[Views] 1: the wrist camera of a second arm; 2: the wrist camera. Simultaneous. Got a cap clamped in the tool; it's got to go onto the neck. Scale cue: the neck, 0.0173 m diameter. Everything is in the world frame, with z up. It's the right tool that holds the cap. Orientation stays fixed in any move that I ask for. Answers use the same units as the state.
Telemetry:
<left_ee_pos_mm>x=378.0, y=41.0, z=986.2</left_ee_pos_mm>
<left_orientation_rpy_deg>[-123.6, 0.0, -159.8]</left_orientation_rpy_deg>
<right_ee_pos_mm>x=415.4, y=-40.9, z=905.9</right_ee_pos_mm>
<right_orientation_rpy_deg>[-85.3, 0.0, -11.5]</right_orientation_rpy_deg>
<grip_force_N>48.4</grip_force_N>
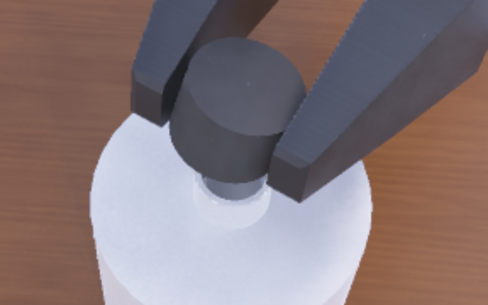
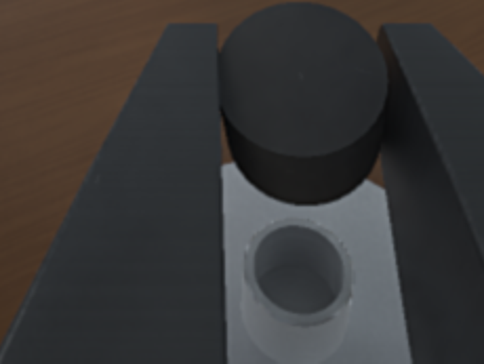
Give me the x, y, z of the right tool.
x=415.4, y=-40.9, z=905.9
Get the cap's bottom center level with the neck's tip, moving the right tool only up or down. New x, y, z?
x=415.4, y=-40.9, z=881.1
